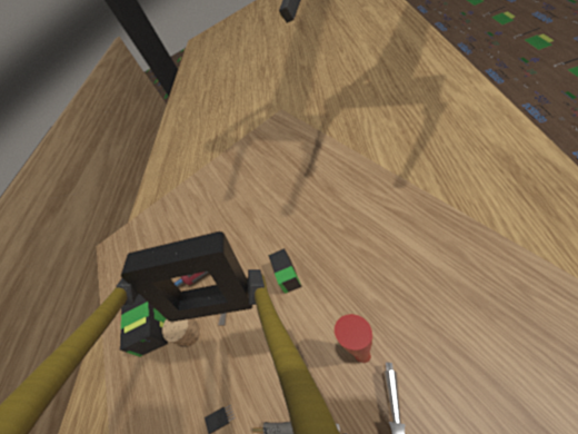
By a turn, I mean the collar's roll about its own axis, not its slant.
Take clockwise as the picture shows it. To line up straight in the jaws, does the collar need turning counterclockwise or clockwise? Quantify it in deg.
clockwise, 19°
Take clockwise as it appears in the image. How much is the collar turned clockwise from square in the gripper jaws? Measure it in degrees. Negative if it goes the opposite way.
-19
